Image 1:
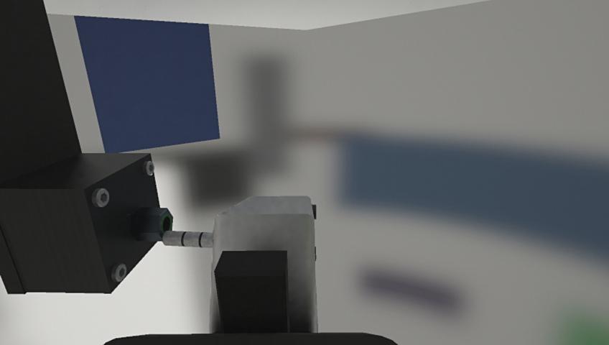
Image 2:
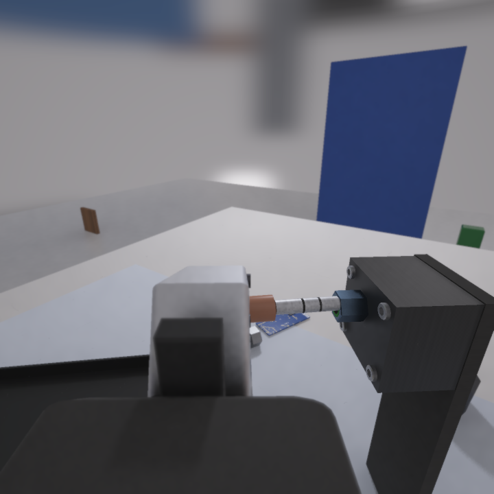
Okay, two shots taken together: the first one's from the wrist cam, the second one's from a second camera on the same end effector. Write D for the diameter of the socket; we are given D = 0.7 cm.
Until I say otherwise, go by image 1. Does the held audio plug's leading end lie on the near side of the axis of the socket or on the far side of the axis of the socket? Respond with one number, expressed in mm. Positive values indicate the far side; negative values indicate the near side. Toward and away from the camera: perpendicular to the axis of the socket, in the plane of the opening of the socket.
-1
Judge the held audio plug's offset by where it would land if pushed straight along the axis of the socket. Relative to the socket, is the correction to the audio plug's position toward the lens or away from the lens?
Away from the lens
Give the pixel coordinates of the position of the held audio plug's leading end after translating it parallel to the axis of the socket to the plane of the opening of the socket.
(163, 237)
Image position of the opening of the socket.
(166, 224)
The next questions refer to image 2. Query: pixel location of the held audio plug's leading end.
(339, 303)
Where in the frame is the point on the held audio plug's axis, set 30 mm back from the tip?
(272, 307)
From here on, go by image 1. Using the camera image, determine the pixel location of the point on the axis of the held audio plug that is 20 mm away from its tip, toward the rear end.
(209, 240)
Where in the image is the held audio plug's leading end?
(164, 238)
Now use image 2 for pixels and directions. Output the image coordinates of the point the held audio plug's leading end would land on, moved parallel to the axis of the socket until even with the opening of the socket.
(339, 303)
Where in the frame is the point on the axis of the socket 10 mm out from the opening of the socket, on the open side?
(314, 306)
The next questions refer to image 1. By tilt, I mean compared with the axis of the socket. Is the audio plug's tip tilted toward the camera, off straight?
No.
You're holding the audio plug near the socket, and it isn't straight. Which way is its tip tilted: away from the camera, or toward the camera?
away
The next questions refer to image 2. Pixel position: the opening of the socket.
(335, 306)
